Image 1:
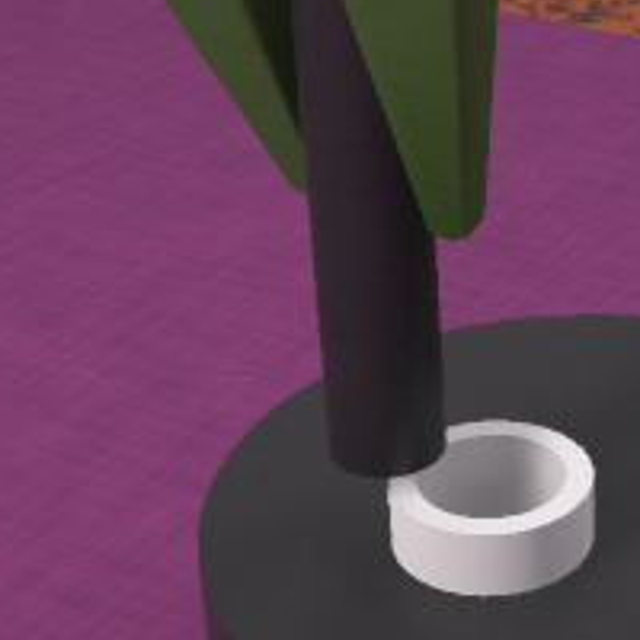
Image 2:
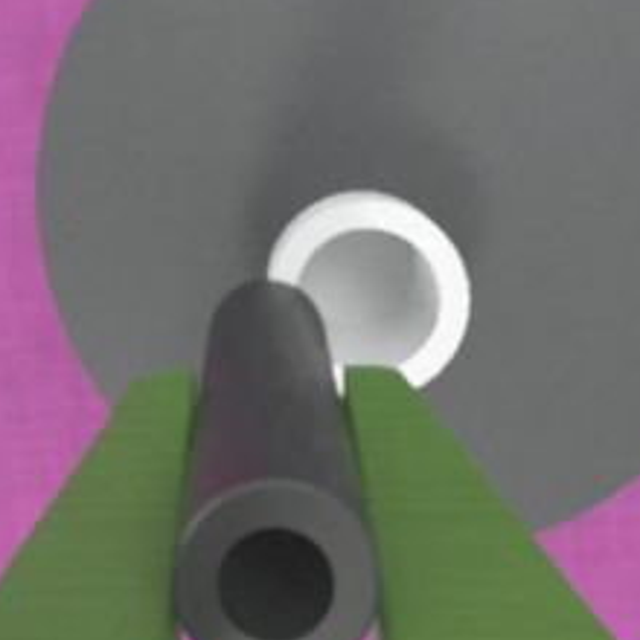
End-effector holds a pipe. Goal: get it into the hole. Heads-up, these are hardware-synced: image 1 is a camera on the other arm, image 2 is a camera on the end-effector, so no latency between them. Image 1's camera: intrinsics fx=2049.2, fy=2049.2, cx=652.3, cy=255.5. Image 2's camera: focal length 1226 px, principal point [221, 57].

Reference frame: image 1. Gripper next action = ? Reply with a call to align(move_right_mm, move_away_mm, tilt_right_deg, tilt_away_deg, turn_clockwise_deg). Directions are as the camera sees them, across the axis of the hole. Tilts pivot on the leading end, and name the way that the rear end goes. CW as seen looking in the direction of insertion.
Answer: align(13.0, -5.3, 0, 0, 0)
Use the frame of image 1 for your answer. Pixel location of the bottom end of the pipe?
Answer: [388, 445]
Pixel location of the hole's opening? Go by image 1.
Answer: [491, 475]
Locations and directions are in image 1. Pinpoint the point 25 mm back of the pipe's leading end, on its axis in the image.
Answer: [376, 275]
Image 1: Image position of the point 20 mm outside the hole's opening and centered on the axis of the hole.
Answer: [486, 340]
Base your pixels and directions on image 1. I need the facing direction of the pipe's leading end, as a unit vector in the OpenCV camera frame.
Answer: [0.00, 0.89, 0.46]
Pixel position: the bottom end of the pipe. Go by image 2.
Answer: [266, 336]
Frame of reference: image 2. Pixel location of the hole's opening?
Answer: [367, 300]
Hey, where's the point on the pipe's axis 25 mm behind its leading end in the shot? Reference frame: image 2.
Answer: [268, 392]
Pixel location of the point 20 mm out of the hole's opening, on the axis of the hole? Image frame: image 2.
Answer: [384, 337]
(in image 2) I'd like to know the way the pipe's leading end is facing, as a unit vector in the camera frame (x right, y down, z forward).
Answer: [0.03, -0.02, 1.00]
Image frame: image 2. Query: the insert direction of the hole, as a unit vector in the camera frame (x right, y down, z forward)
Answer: [0.02, -0.02, 1.00]
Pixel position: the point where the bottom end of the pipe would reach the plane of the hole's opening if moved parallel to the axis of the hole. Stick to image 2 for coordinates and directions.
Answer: [266, 332]
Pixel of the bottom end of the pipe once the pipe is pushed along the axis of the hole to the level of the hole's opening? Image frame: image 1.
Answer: [389, 458]
